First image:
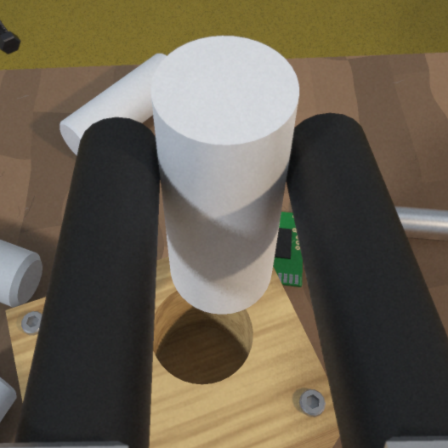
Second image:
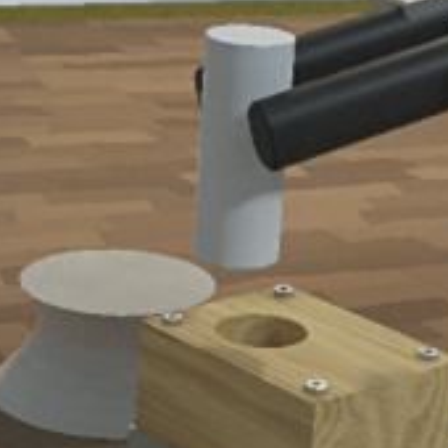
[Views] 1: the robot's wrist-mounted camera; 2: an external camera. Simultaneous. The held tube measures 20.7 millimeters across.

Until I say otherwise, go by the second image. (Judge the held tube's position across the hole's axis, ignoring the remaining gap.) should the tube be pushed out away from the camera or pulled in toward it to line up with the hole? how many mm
pulled in toward the camera, 1.2 mm

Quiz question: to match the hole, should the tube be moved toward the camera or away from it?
Toward it

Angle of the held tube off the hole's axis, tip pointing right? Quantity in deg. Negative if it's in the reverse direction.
0

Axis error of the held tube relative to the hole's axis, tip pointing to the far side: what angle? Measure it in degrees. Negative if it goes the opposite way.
1

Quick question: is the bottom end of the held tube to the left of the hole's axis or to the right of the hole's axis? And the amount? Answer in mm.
left, 7.5 mm

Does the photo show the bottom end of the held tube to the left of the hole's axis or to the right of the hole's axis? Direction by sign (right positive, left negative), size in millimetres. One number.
-7.5
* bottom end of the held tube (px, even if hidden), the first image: (220, 268)
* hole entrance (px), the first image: (201, 331)
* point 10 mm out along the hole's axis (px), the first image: (201, 313)
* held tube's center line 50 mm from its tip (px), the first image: (224, 108)
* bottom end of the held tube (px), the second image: (234, 257)
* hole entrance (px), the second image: (261, 330)
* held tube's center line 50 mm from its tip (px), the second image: (249, 54)
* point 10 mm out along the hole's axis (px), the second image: (263, 291)
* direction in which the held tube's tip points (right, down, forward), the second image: [-0.08, 0.97, 0.22]
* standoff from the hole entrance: 17.6 mm
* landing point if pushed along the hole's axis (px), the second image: (230, 326)
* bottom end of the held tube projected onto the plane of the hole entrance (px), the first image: (219, 304)
